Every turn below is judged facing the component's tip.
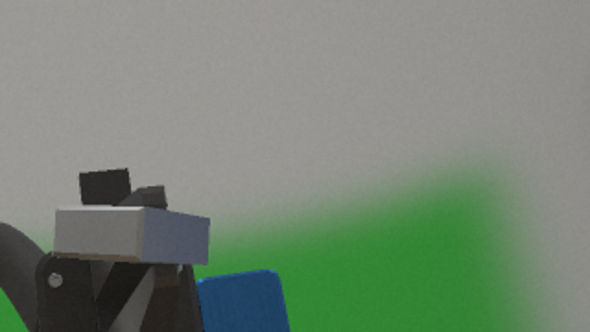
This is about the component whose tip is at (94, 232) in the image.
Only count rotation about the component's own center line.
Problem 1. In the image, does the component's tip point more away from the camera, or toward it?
toward
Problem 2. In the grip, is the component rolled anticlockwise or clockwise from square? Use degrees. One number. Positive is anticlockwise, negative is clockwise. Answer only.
-17
